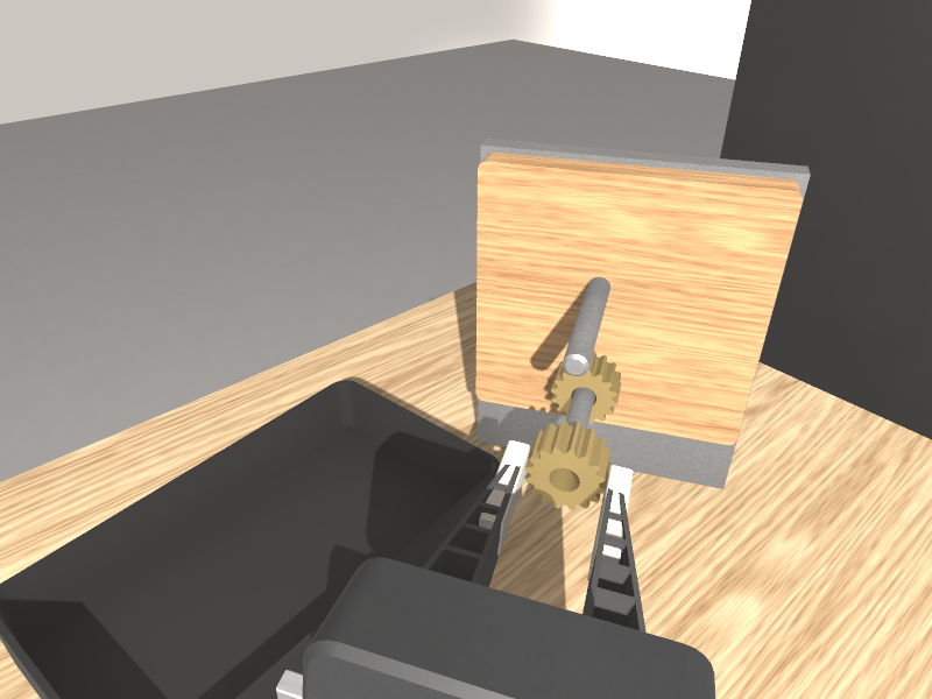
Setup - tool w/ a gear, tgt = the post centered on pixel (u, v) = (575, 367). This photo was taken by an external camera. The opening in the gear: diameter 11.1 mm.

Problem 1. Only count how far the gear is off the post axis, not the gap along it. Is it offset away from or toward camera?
Away
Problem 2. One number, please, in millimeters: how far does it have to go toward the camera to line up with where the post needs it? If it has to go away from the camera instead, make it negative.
+37.3 mm
